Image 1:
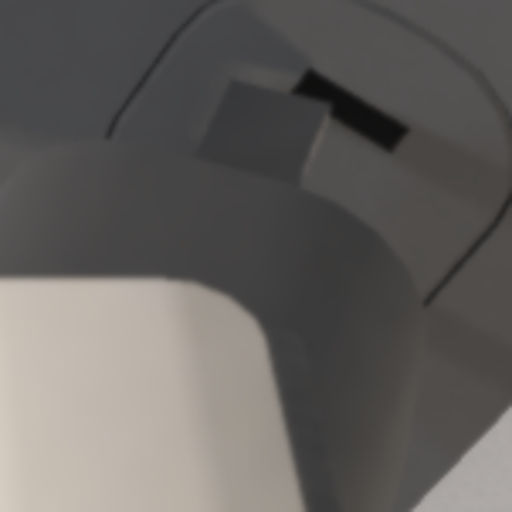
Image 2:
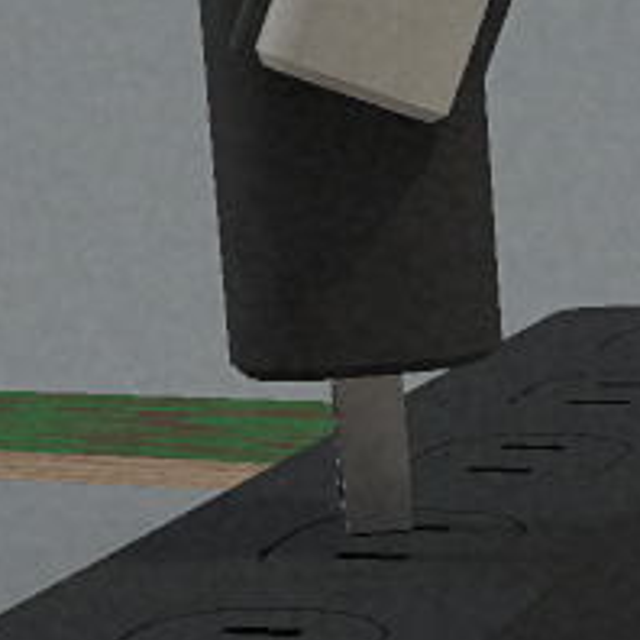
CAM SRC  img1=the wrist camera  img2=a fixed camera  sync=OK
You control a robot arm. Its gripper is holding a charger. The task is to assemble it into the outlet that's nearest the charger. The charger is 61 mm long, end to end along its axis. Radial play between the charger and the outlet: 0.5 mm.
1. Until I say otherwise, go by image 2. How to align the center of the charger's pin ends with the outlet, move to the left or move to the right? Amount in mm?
2 mm right

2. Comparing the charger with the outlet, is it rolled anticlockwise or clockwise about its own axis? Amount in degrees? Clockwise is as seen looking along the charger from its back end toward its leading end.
23° anticlockwise

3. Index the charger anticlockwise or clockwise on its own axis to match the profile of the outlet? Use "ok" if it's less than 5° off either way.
clockwise

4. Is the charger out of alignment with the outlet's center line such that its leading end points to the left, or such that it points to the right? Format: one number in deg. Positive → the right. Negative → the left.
1

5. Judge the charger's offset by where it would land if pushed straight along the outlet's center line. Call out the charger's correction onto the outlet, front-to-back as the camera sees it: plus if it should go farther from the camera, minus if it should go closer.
-1 mm

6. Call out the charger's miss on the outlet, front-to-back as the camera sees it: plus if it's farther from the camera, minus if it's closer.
+1 mm
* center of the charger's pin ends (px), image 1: [270, 176]
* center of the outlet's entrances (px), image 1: [300, 172]
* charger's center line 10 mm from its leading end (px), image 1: [227, 272]
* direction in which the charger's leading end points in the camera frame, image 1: [0.40, -0.49, 0.77]
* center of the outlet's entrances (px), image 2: [394, 541]
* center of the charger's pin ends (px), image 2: [376, 520]
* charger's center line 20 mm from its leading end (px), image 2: [360, 317]
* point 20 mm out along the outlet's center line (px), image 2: [383, 338]
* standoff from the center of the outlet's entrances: 2 mm
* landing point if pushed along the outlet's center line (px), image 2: [377, 541]
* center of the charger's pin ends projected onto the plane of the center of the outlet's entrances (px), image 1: [277, 157]
